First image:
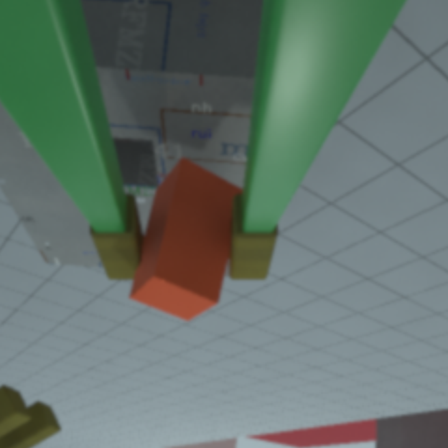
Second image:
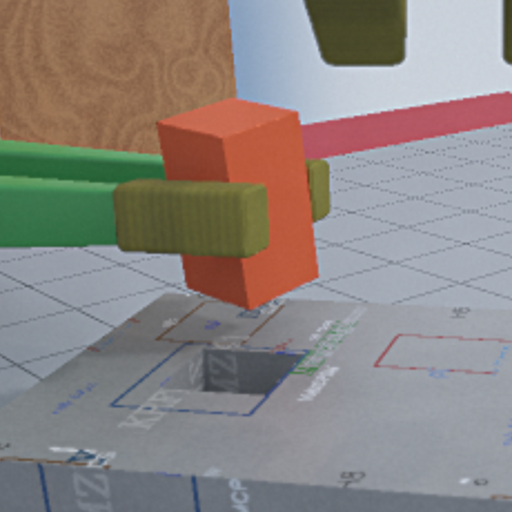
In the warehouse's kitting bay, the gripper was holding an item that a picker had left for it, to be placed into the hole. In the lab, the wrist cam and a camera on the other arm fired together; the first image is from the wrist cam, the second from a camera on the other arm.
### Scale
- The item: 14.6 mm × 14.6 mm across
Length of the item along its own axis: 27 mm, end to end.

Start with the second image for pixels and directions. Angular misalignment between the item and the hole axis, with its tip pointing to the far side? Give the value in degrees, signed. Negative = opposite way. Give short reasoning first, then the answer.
Tip at (253, 283)
20 mm back along its center line: (234, 160)
If it were straight, that would be at (241, 155)
The difference has a component of 2.9 px to the near side
At about 1.34 px/mm, that's 2.9 / 1.34 = 2.2 mm
Its back end leans asin(2.2 / 20) = 6° that way, so its tip points to the far side
Answer: +6
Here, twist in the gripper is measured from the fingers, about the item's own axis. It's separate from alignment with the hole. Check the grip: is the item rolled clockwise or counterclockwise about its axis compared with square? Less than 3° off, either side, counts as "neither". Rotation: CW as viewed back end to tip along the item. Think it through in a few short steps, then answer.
Across its tip, its midline runs from (217, 299) to (287, 267)
Square in the fingers, that would run from (236, 303) to (269, 264)
So it's rolled about 28° clockwise
Answer: Clockwise
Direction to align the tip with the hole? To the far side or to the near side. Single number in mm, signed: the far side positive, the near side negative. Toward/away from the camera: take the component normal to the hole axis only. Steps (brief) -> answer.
The second image: tip at (253, 283), hole at (232, 370)
The first image: tip at (198, 189), hole at (121, 162)
Let g be the gap along the axis, d the offset away from the second image's camera, and s the offset to the right in the second image
s ≈ 4.3 mm
In the second image it looks 13.4 mm out along the axis: 0.93 g + 0.36 d = 13.4
In the first image it looks 17.0 mm across the axis (right is positive): 0.8 d + 0.6 s = 17.0
Solving: g = 7.4 mm, d = 18.0 mm
Answer: -18.0
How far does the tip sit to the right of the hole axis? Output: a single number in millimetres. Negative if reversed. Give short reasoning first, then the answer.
Tip at (253, 283), hole at (232, 370)
Gap along the axis ≈ 7.4 mm
Pushed straight in, it lands at (257, 327)
Its miss has a component of 29.1 px right
Scale that way ≈ 6.71 px/mm
Offset = 29.1 / 6.71 = 4.3 mm
Answer: +4.3
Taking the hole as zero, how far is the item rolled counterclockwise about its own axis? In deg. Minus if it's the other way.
-28
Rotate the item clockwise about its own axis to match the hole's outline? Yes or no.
No
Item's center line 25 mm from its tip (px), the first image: (173, 293)
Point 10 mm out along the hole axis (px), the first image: (116, 202)
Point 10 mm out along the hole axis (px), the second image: (225, 305)
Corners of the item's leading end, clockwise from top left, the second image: (186, 289), (256, 257), (319, 277), (249, 311)
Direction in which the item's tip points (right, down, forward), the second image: [0.04, 0.87, 0.49]
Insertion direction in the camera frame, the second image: [0.01, 0.92, 0.39]
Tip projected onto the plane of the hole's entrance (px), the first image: (200, 159)
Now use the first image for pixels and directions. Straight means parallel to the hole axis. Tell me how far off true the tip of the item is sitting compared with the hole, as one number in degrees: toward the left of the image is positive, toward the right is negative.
-7°
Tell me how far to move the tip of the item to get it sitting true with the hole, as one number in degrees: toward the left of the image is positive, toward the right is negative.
7°
